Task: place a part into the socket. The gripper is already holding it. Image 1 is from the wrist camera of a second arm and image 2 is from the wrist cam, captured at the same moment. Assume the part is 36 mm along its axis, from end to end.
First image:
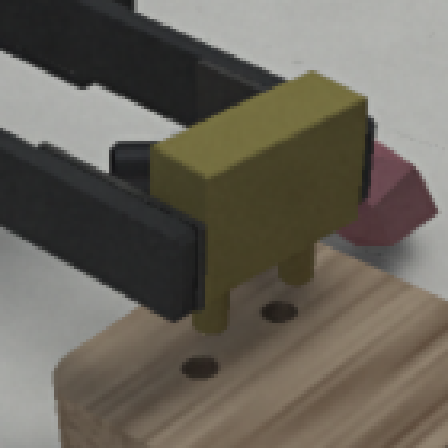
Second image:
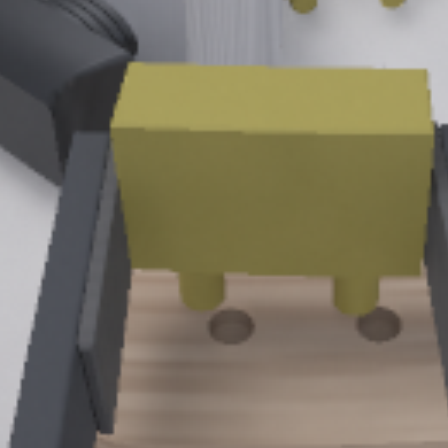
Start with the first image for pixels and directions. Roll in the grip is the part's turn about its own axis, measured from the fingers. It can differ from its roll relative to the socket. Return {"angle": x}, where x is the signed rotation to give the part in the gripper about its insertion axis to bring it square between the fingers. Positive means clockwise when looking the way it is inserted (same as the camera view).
{"angle": -4}

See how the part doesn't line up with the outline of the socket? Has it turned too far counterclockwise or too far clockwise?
clockwise

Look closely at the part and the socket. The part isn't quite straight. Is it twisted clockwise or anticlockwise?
clockwise

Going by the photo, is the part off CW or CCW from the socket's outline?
It's off 4° CW.

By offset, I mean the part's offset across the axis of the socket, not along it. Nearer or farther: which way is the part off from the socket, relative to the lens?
Farther

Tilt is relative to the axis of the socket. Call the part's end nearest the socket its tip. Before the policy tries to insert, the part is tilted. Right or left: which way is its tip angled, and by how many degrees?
Left, 3 degrees

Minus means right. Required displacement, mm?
2.5 mm
